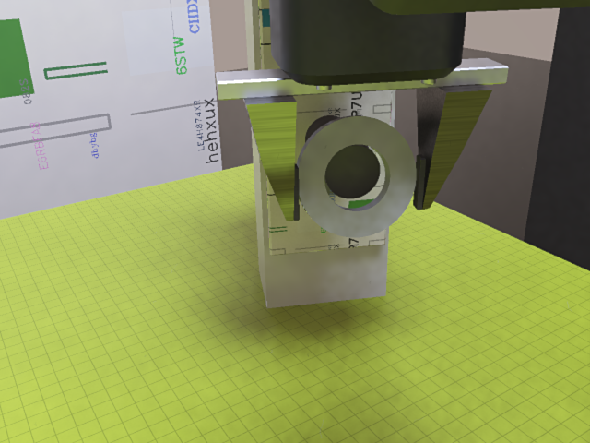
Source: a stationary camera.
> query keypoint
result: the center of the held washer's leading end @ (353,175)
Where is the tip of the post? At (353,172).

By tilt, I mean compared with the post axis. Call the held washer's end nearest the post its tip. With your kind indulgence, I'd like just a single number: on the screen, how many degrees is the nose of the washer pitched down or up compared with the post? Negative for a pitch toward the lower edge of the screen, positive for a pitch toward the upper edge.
-13°
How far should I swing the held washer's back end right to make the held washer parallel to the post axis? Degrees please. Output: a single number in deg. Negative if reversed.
1
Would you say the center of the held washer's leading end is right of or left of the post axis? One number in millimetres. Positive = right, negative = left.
-1.1
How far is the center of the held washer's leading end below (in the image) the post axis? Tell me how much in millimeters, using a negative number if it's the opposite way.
-0.6
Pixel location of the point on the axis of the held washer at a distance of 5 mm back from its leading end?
(356,177)
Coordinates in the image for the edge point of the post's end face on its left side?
(325,174)
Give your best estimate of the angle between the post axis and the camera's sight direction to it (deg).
25°
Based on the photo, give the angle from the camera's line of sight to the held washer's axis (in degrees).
16°
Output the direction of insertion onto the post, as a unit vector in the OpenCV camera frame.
[-0.16, -0.41, 0.90]
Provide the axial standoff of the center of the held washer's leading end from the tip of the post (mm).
5.1 mm
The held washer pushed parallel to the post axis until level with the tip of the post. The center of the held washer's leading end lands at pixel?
(350,171)
